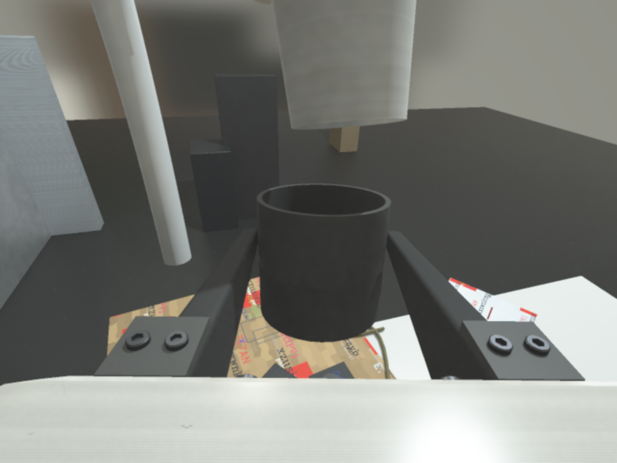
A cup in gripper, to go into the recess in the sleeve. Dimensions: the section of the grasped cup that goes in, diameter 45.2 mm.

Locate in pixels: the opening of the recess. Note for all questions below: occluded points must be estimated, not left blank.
(323, 196)
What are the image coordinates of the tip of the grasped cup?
(347, 124)
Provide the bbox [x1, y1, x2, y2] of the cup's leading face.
[291, 118, 406, 129]
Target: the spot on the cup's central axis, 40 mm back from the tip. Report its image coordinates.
(343, 10)
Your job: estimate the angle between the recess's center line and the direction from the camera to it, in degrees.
76 deg
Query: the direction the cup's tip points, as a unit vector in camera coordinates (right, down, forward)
[0.07, 0.96, 0.26]
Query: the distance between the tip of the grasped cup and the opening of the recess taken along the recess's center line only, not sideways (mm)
31 mm
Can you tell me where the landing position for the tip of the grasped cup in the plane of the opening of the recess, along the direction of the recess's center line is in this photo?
(343, 199)
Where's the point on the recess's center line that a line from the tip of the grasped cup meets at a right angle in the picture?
(326, 123)
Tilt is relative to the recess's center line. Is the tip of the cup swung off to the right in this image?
Yes.
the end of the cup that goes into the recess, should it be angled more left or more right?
left
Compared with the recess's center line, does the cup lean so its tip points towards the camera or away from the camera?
towards
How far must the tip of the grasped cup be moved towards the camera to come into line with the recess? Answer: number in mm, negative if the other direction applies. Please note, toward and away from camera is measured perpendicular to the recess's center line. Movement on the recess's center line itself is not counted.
-4
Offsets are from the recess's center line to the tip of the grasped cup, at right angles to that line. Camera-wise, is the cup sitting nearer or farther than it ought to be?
nearer
